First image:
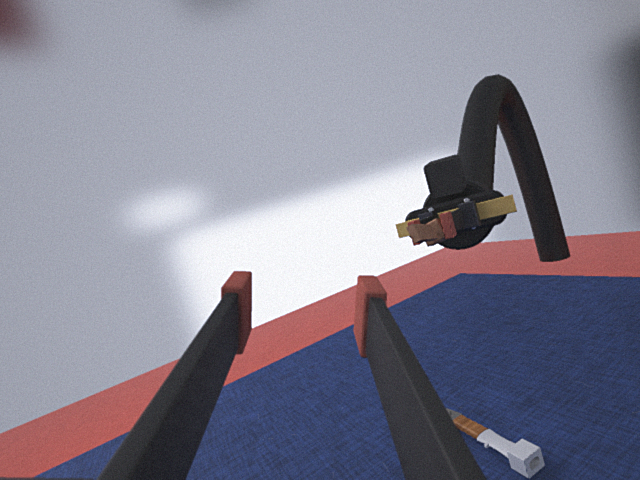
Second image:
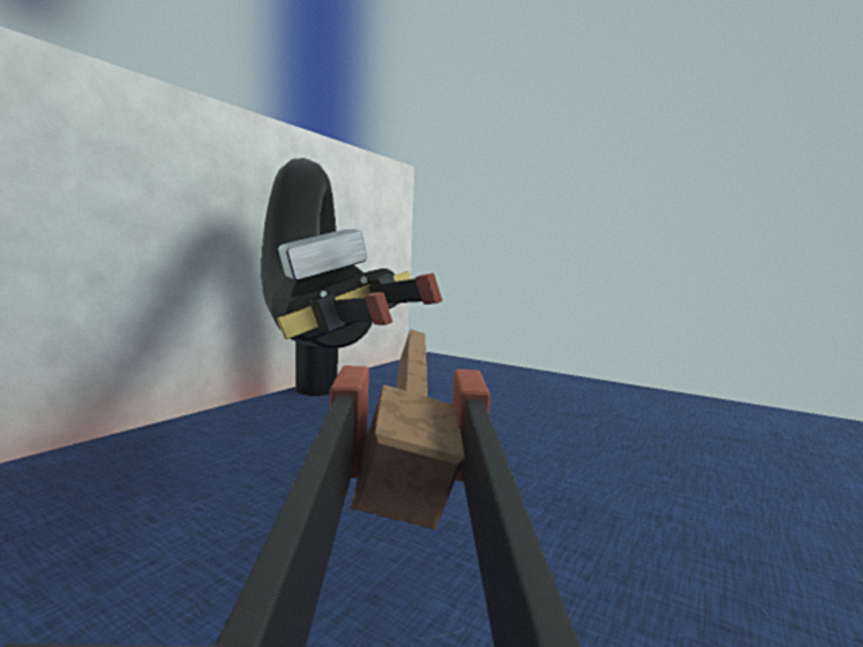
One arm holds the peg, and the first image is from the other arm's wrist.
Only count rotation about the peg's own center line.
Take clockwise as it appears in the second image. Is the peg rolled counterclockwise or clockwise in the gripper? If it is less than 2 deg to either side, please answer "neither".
Clockwise
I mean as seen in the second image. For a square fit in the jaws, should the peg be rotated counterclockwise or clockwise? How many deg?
Counterclockwise, 15 deg
